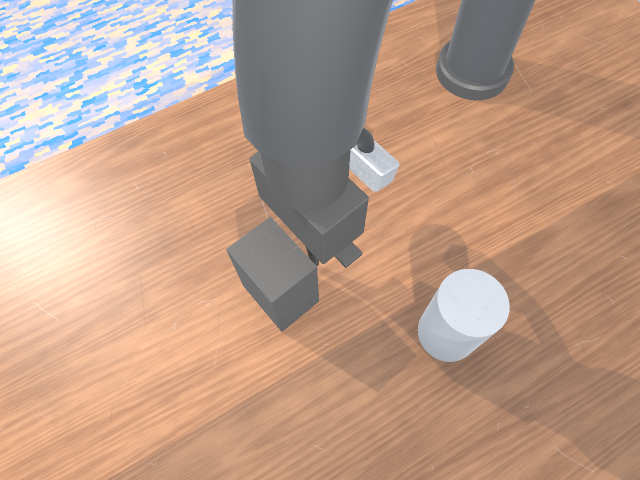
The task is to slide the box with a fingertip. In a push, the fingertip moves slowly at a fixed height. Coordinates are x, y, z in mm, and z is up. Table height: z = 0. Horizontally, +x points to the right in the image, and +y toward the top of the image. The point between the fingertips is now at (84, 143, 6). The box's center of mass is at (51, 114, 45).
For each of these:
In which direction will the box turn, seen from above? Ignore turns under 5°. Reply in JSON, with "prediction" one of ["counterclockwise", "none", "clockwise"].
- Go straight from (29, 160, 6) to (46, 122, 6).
{"prediction": "none"}
